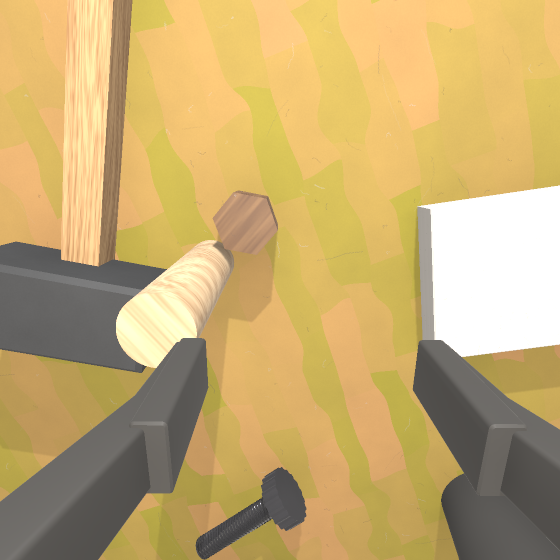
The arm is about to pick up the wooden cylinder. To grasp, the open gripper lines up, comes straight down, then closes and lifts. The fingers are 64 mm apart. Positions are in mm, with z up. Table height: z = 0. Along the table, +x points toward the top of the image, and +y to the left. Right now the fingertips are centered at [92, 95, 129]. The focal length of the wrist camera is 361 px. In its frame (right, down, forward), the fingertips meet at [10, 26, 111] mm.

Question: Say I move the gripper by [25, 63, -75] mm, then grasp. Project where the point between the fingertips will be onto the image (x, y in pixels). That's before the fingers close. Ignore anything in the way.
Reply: [170, 242]

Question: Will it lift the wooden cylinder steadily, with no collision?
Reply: No.
